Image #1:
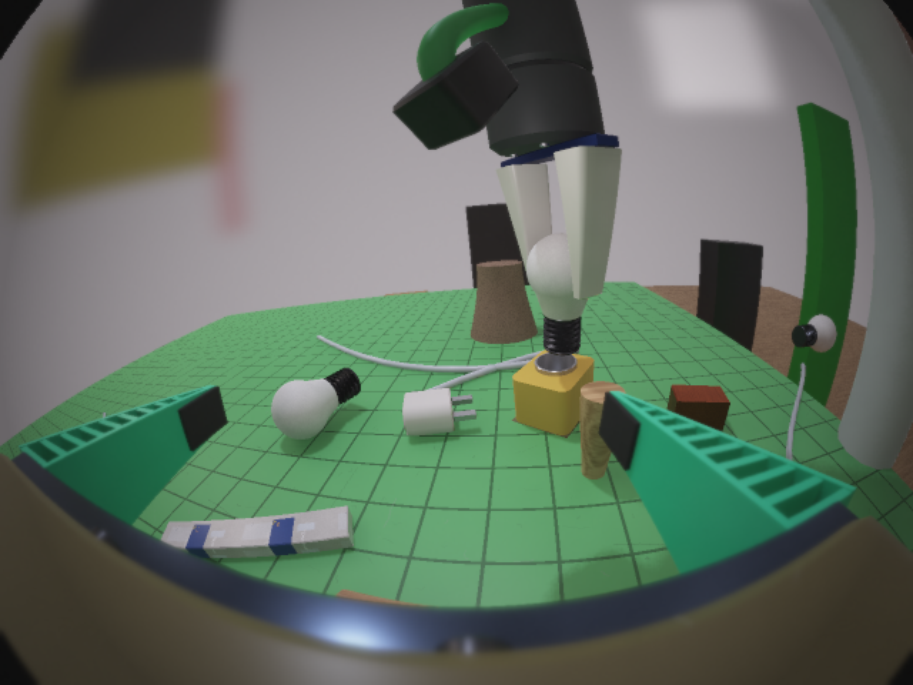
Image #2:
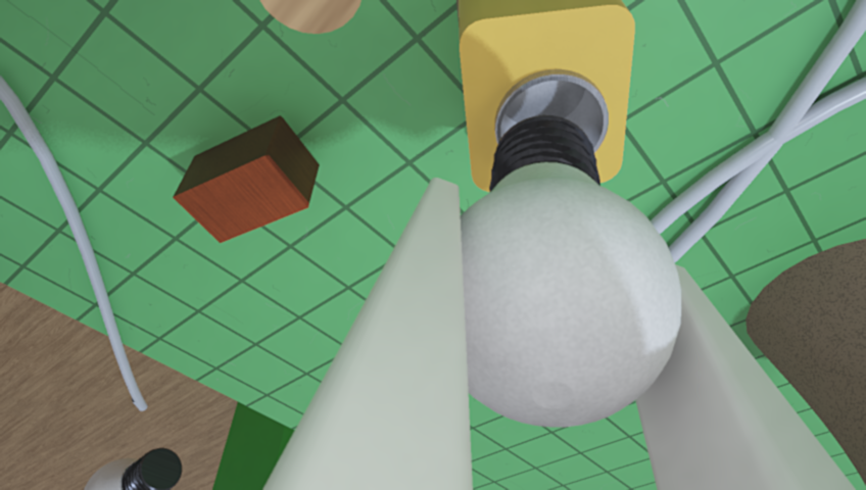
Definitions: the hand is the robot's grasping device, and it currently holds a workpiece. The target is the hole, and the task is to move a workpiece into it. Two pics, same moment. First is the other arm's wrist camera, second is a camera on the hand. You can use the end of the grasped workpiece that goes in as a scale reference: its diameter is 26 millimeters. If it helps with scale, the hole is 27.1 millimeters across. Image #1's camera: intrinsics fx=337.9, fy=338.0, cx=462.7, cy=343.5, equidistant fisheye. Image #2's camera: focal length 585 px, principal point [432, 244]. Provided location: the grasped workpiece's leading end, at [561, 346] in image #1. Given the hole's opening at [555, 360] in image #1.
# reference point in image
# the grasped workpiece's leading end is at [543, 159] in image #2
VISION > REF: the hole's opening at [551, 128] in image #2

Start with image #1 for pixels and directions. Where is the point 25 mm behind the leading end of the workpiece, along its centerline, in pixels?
[562, 313]
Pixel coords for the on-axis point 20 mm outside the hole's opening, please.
[554, 334]
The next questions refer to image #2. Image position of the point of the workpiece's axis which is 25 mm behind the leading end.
[545, 212]
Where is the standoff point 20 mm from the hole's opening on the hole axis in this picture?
[562, 168]
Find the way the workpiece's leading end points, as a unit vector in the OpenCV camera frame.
[0.13, -0.59, 0.80]
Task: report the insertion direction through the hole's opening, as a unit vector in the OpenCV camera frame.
[0.03, -0.64, 0.77]
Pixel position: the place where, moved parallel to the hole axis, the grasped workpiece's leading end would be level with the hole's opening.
[538, 139]
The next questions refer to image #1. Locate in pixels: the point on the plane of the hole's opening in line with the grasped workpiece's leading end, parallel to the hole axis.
[562, 360]
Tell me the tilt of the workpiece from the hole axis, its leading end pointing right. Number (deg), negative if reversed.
-3
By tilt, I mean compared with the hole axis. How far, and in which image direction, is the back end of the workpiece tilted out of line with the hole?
3° to the right
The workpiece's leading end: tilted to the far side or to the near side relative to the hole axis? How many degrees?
6° to the far side
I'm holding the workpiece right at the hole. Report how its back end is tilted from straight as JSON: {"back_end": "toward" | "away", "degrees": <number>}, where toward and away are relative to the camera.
{"back_end": "toward", "degrees": 6}
